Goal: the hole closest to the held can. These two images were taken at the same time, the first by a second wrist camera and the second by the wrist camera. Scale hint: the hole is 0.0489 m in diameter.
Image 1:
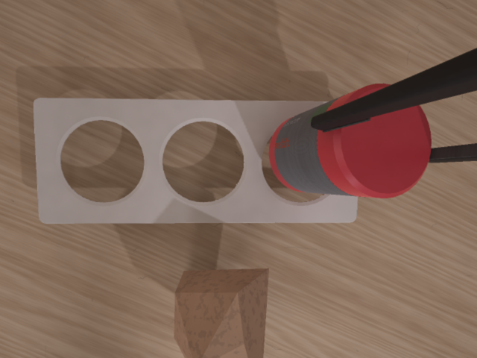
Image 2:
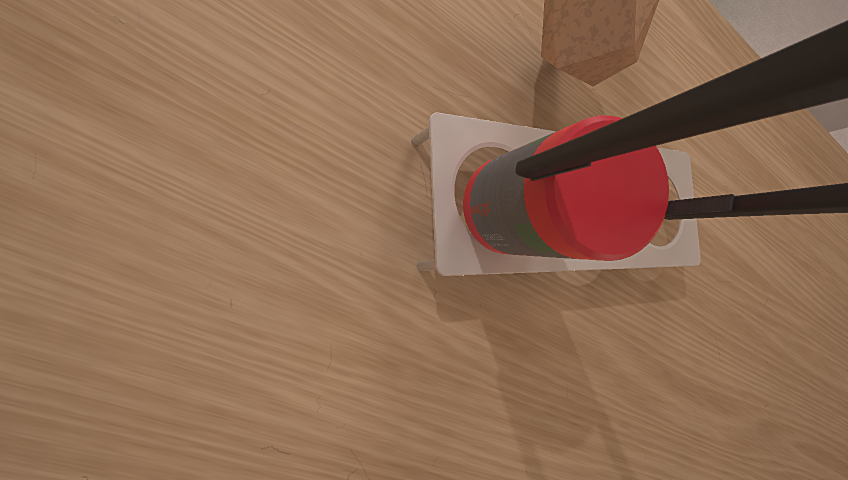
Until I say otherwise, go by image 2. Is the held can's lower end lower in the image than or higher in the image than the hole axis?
Lower
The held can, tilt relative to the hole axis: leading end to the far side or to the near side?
Far side
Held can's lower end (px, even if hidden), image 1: (303, 153)
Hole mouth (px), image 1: (301, 162)
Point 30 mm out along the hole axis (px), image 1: (315, 166)
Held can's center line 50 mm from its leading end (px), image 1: (352, 146)
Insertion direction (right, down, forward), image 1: [-0.05, -0.10, 0.99]
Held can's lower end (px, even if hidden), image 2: (506, 205)
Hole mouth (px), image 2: (499, 196)
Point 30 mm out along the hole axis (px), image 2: (543, 182)
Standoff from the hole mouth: 5.1 mm
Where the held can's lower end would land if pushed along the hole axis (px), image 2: (500, 207)
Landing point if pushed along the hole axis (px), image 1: (301, 153)
